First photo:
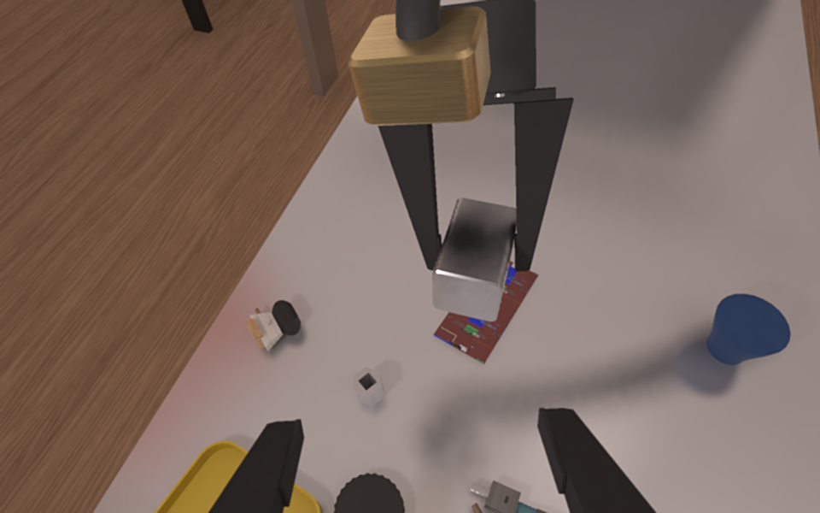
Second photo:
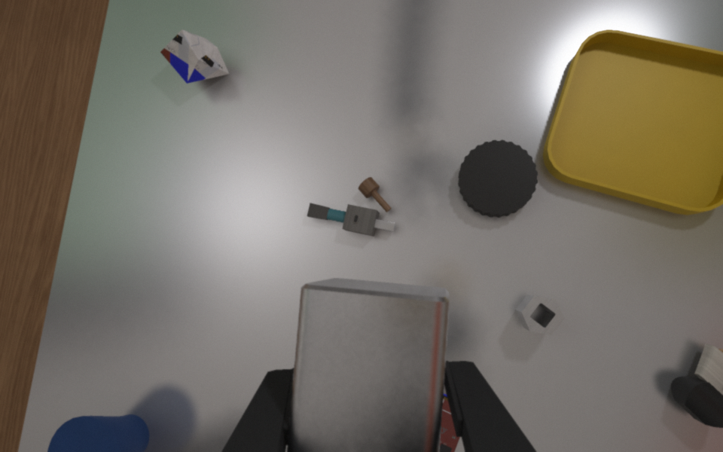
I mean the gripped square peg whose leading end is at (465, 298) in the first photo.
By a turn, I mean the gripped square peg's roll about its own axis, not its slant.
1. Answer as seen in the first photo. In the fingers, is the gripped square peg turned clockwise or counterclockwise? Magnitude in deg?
Clockwise, 10°
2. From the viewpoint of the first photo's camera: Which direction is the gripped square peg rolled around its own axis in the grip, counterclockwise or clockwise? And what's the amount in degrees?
Clockwise, 10°
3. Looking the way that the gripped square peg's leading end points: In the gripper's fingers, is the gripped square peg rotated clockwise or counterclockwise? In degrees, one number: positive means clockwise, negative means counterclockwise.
-10
